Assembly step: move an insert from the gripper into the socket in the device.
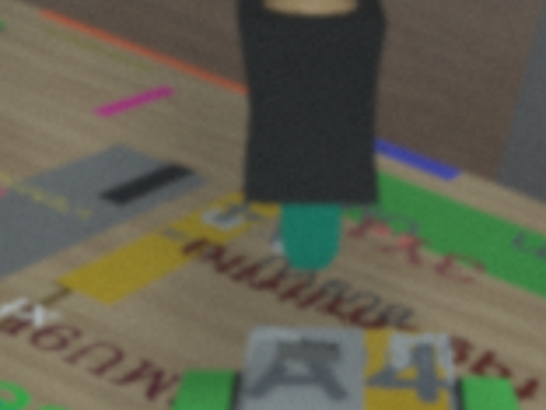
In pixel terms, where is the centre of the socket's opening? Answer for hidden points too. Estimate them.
[308, 350]

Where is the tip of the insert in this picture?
[310, 265]

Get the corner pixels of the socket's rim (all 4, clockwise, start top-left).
[279, 339], [338, 341], [337, 362], [276, 360]

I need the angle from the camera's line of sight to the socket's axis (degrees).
61.7°

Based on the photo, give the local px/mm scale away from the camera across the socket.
3.7

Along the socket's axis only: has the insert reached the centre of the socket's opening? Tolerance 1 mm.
No

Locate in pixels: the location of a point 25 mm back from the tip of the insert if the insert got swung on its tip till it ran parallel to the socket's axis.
[309, 54]

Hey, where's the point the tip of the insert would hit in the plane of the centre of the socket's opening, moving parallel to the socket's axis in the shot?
[310, 342]

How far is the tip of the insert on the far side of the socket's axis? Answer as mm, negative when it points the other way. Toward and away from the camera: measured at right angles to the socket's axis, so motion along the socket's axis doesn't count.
2

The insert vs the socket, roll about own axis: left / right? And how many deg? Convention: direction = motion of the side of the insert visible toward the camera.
Hard to tell from this view: somewhere between 4.0° left and 25.0° right. A closer look or another angle would help.

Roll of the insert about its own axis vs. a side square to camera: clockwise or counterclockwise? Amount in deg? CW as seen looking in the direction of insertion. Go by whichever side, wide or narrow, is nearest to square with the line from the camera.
Unclear from this view: somewhere between 21.0° clockwise and 8.0° counterclockwise. A closer look or another angle would help.
